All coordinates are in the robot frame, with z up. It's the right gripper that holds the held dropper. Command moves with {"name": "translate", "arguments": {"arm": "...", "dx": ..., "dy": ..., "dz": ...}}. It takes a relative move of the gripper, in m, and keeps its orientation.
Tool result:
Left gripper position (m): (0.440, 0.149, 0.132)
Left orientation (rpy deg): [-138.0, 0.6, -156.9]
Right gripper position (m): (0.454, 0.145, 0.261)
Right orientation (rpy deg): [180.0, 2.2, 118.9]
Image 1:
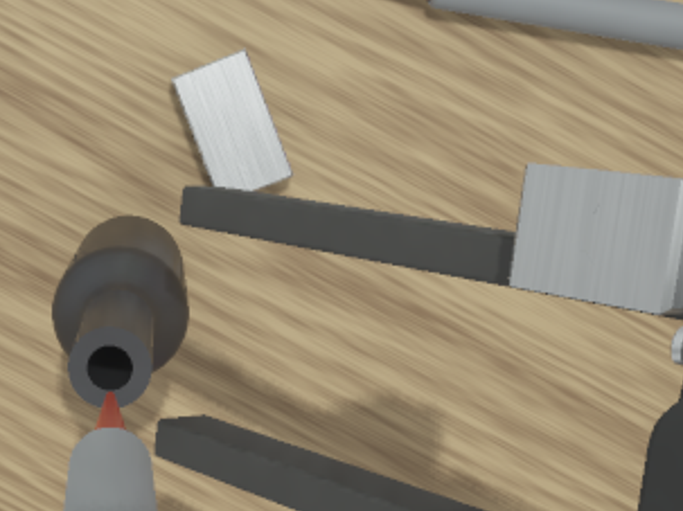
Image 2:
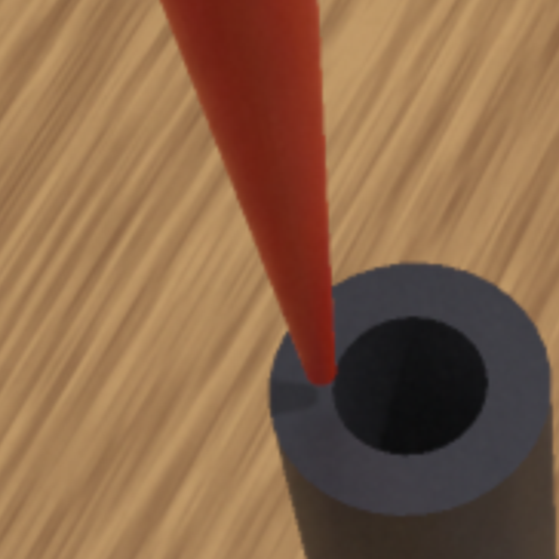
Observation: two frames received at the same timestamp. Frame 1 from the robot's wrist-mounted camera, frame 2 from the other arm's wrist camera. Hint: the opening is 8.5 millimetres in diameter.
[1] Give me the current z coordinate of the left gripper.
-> 0.132 m
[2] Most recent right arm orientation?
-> [180.0, 2.2, 118.9]
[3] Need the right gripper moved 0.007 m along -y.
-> {"name": "translate", "arguments": {"arm": "right", "dx": 0.000, "dy": -0.007, "dz": 0.000}}
